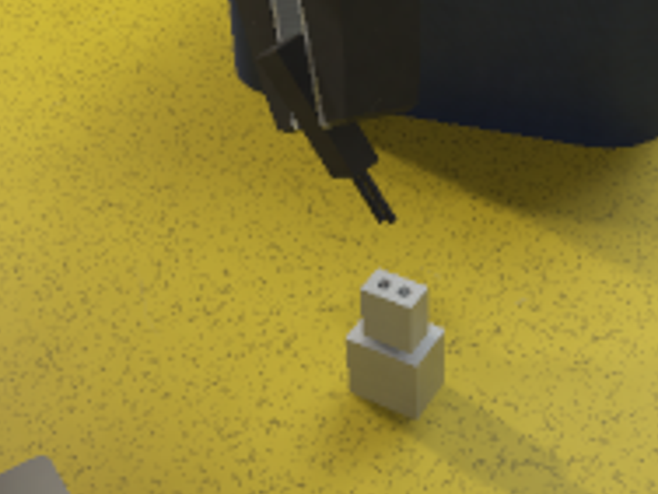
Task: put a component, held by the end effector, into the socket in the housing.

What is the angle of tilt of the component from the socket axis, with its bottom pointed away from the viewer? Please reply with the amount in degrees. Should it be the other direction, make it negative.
-19
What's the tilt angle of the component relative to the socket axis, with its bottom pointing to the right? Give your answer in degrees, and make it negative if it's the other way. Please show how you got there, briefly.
Bottom at (387,221)
20 mm back along its center line: (313,101)
If it were straight, that would be at (385,98)
The difference has a component of 73.7 px to the left
At about 7.52 px/mm, that's 73.7 / 7.52 = 9.8 mm
Its back end leans asin(9.8 / 20) = 29° that way, so its bottom points to the right
Answer: 29
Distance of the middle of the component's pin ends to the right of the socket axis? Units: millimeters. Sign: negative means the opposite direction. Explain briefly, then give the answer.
Bottom at (387,221), socket at (394,287)
Gap along the axis ≈ 14.2 mm
Pushed straight in, it lands at (389,296)
Its miss has a component of 4.6 px to the left
Scale that way ≈ 6.61 px/mm
Offset = 4.6 / 6.61 = 0.7 mm
Answer: -0.7
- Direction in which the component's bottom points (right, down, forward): [0.48, 0.79, 0.37]
